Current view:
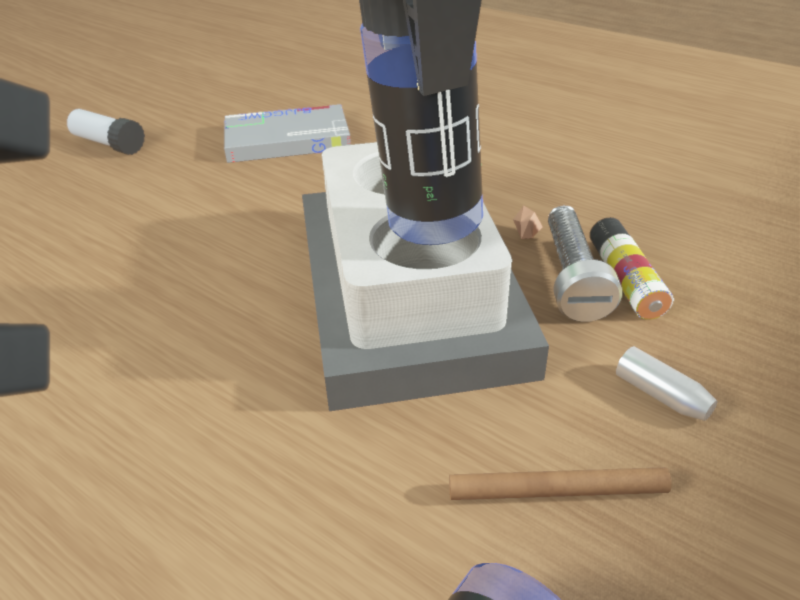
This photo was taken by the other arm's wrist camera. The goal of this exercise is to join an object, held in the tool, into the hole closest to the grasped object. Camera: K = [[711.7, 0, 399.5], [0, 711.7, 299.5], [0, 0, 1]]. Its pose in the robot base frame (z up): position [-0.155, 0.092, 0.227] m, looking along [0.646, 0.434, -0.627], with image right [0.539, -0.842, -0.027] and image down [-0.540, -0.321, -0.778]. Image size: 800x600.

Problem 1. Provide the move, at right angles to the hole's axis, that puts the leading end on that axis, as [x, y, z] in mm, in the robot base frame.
[-3.7, 3.2, 0.0]

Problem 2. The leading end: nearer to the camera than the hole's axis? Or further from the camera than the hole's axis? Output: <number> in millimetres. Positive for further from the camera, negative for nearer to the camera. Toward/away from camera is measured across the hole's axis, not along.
+1.5

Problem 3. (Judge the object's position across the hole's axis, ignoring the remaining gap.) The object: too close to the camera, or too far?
Too far

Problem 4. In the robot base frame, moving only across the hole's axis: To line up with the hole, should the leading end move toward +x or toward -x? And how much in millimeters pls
-x, 3.7 mm

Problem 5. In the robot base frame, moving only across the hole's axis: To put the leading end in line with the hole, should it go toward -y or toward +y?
+y

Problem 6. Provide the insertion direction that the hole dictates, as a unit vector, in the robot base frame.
[0.00, 0.00, -1.00]

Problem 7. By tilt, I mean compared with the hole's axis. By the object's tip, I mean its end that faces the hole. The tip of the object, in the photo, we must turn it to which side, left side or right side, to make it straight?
left

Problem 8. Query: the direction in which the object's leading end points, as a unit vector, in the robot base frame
[0.07, -0.06, -1.00]

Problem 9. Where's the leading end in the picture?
[436, 219]

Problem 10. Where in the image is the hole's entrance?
[425, 236]

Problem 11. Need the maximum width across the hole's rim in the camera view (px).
106 px

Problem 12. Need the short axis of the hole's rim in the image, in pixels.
59 px

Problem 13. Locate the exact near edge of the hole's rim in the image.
[424, 267]

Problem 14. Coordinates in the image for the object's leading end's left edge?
[393, 223]

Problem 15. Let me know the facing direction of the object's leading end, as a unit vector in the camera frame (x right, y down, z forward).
[0.11, 0.76, 0.64]

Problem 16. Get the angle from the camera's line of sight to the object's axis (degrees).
56°

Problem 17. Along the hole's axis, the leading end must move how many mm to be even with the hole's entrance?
7.2 mm

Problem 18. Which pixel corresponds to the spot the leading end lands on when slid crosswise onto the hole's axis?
[425, 221]

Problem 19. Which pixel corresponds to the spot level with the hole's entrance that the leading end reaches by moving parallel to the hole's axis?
[435, 234]

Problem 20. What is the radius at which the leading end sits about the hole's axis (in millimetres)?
4.9 mm
